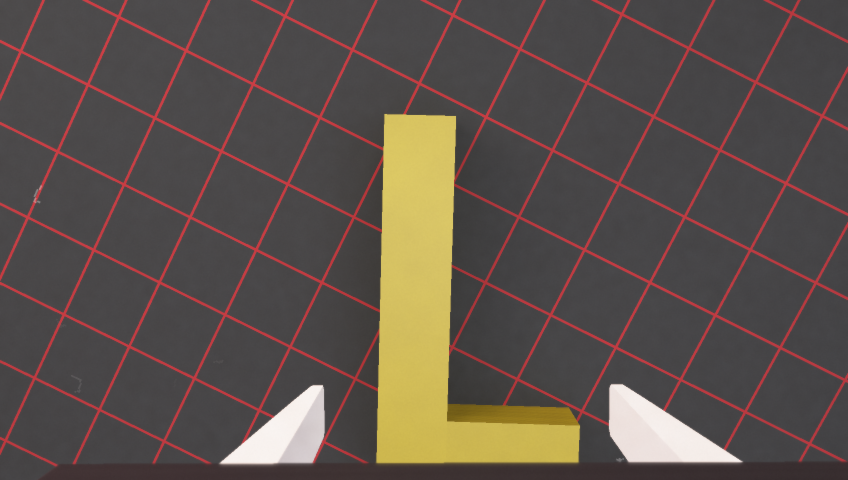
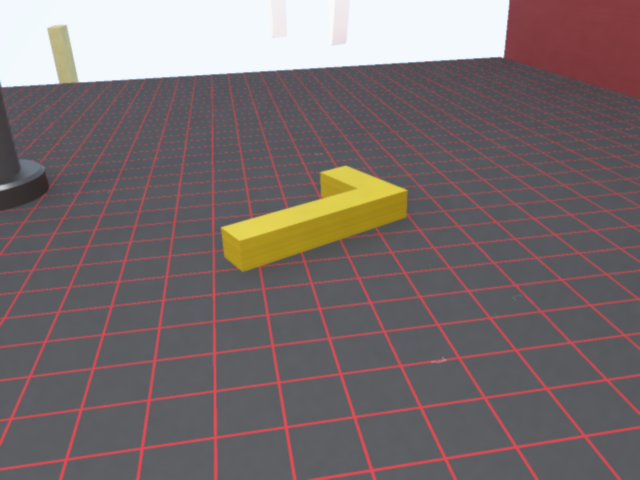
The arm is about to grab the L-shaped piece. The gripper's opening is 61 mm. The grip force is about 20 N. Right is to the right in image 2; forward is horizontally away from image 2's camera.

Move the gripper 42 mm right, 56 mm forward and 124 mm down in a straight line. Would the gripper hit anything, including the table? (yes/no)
yes
